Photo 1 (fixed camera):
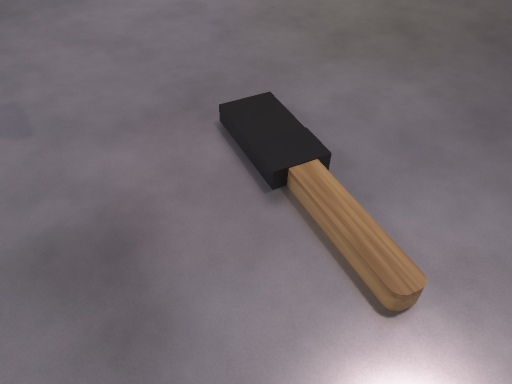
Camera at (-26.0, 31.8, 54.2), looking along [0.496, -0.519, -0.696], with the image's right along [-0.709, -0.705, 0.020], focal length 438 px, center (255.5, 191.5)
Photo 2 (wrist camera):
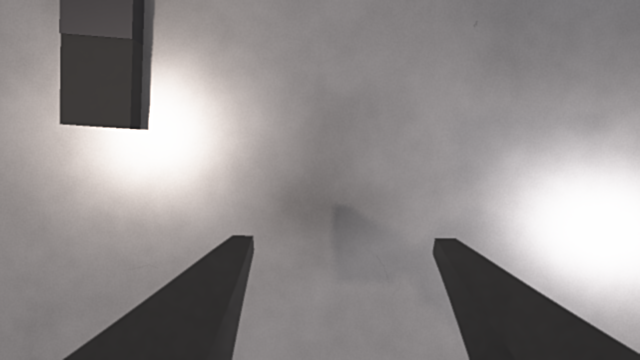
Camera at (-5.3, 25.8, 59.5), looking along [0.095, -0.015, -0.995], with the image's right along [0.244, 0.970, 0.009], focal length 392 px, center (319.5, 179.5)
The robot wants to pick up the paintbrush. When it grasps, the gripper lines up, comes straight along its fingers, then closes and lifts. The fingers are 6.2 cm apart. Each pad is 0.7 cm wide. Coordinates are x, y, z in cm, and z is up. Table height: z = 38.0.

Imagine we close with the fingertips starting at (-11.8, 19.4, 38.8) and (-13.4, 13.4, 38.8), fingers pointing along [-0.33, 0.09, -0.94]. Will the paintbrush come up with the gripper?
Yes
